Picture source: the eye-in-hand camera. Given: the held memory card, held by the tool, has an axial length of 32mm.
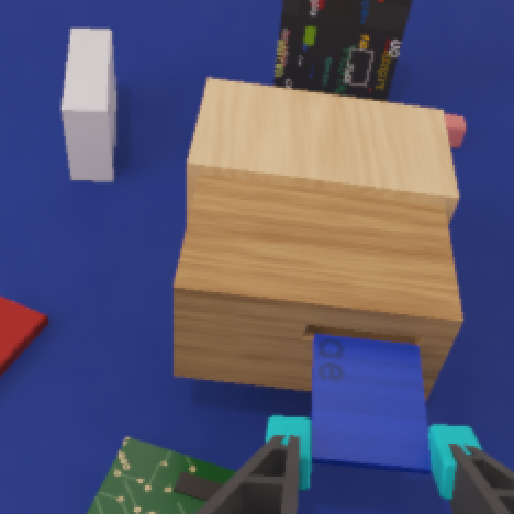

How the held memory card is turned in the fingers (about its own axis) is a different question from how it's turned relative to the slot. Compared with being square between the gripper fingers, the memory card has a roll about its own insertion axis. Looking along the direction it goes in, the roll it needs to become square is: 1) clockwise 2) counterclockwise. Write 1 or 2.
2
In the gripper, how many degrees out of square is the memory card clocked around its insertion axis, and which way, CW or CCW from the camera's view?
5.9° CW
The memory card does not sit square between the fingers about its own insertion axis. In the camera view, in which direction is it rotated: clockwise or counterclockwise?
Clockwise
